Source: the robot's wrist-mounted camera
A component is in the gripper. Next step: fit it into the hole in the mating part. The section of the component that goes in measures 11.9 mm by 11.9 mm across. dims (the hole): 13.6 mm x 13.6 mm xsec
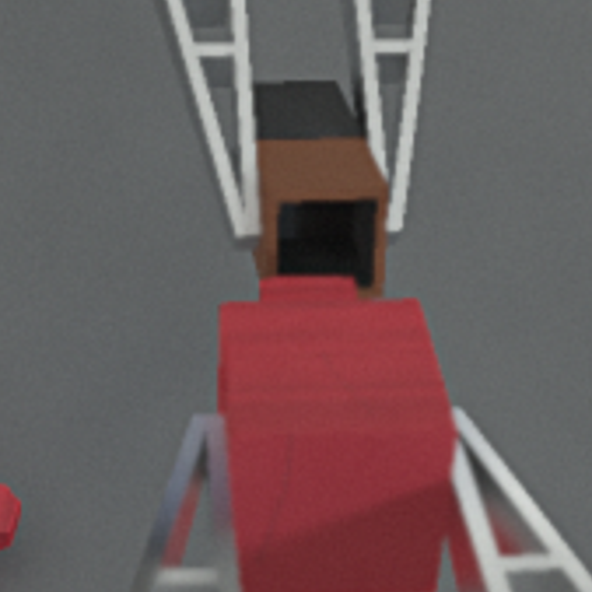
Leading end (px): [301, 303]
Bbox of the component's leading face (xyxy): [269, 276, 333, 329]
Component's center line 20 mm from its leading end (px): [317, 393]
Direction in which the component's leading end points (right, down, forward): [-0.03, -0.44, 0.90]
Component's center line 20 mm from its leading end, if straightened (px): [324, 379]
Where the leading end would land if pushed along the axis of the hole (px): [291, 269]

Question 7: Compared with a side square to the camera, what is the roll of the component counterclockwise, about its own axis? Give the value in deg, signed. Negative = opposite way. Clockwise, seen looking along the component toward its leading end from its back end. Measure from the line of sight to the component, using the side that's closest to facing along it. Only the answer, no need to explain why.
-10.7

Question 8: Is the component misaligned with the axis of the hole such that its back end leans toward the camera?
No

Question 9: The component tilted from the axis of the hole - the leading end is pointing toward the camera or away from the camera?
Toward

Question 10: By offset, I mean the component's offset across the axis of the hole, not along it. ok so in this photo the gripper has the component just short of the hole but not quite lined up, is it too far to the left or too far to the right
too far to the left

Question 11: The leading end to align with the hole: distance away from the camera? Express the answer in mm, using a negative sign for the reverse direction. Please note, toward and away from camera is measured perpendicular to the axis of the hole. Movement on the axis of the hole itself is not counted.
-1.7

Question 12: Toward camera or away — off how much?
1.7 mm away from the camera.

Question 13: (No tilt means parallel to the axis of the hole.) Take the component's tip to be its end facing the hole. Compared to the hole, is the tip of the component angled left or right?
Right.

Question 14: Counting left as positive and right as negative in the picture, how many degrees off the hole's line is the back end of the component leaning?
3.8°
